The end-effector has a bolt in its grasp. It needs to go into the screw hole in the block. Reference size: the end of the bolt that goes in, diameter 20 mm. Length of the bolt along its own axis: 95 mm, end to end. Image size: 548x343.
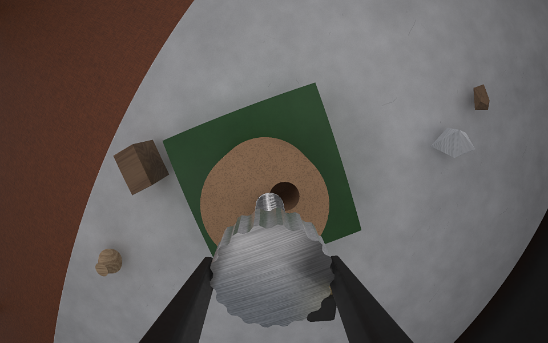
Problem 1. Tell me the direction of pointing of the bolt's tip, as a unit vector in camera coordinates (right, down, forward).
[-0.02, -0.19, 0.98]
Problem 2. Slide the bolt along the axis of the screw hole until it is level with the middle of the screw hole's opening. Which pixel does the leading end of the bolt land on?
(269, 204)
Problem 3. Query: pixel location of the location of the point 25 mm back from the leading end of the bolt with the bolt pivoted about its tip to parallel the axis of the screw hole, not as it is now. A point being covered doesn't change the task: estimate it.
(270, 218)
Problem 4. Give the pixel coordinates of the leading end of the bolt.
(269, 205)
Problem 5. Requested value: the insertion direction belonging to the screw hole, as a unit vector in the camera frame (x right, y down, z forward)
[-0.02, -0.19, 0.98]
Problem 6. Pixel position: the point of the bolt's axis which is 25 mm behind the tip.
(270, 218)
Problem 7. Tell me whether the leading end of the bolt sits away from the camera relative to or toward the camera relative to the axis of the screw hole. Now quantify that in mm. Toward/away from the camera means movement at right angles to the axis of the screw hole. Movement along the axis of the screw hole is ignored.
away, 4.3 mm
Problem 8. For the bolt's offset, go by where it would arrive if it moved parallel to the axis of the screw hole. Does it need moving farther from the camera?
No.
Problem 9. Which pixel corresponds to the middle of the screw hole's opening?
(284, 196)
